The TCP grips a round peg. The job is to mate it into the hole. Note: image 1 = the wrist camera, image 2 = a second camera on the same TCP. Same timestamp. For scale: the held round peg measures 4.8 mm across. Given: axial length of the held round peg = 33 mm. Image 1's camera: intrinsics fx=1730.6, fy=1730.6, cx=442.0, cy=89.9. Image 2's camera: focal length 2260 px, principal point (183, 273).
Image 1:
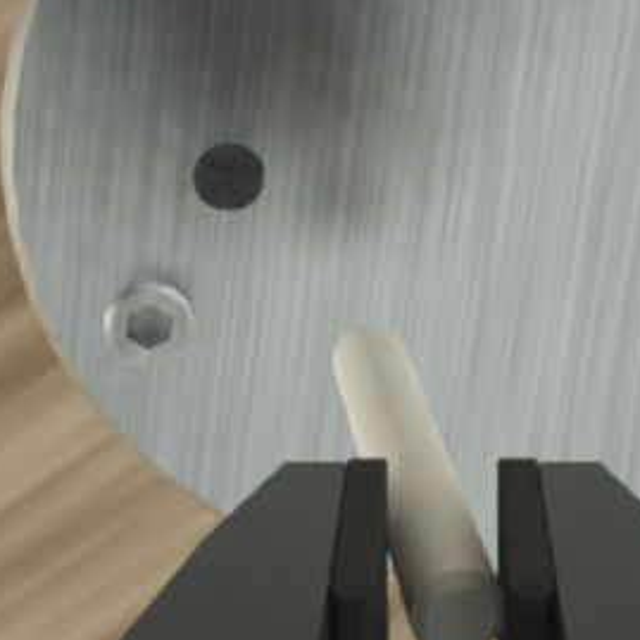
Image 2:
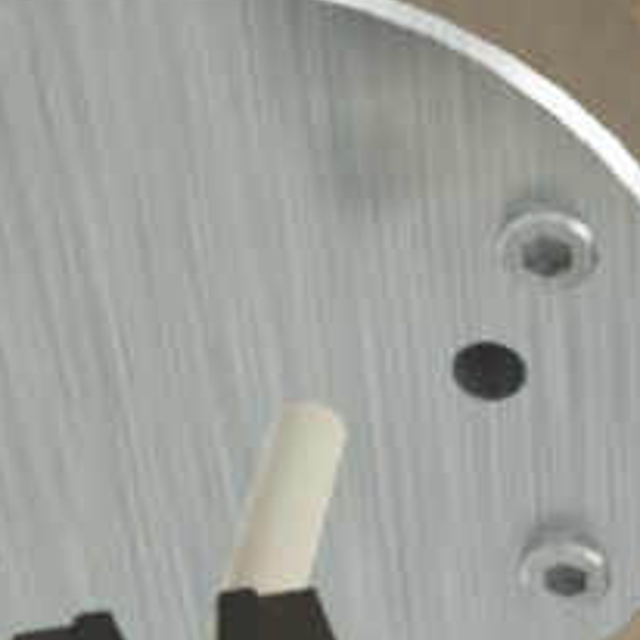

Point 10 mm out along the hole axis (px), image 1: (232, 226)
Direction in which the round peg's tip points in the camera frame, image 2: [0.23, -0.62, 0.75]
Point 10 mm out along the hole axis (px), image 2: (474, 467)
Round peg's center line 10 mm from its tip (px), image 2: (278, 534)

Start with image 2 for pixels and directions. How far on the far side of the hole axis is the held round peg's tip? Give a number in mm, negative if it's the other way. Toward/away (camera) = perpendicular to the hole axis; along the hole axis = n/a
-4

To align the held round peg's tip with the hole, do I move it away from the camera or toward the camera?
Away

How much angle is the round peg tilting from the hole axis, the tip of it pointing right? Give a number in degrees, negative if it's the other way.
+1.4
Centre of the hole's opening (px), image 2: (489, 371)
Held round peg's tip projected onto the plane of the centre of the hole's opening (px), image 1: (350, 274)
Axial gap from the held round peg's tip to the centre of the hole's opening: 14 mm
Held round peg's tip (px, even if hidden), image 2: (309, 422)

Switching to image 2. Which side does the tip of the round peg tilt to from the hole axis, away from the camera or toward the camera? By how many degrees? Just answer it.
Toward, 2.8 degrees

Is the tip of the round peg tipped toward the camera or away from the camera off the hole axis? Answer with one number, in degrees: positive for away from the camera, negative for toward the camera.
-2.8
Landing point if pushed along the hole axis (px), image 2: (341, 291)
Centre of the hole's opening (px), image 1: (229, 177)

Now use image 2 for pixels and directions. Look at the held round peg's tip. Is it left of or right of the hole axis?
Left

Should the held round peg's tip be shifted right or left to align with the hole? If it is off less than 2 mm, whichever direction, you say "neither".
Right
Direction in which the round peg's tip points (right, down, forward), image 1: [-0.18, -0.24, 0.95]
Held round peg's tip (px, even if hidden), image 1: (368, 354)

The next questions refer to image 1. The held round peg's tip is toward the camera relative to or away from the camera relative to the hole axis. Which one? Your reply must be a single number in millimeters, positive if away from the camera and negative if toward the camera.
+9

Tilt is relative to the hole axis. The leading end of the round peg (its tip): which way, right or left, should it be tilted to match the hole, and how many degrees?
Right, 2.6°

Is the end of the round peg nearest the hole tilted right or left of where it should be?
left
